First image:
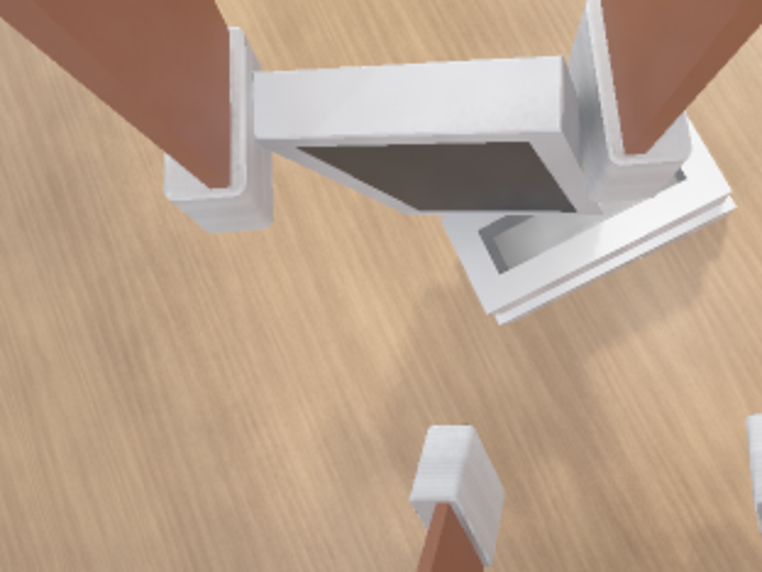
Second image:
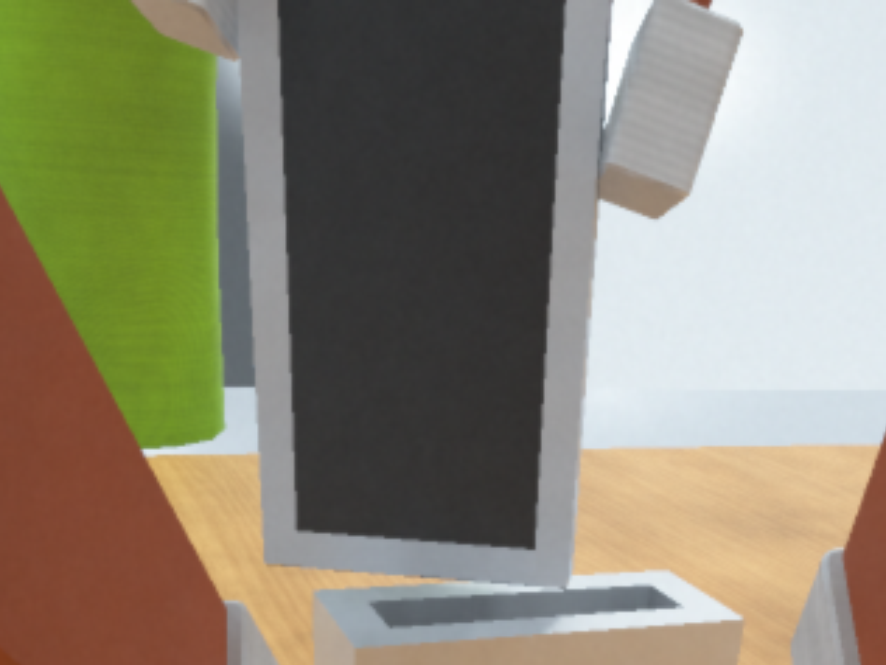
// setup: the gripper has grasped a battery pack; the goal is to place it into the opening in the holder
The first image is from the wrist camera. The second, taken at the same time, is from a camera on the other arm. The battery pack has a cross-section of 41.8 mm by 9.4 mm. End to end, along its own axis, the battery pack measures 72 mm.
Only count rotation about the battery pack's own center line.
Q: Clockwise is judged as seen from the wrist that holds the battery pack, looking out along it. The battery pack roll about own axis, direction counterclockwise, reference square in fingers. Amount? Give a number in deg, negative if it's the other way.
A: -7
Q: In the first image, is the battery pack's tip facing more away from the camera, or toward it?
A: Away
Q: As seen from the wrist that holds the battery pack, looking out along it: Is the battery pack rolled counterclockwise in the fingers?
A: No
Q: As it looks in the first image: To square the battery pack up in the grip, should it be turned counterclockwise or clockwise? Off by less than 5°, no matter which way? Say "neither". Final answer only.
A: Counterclockwise
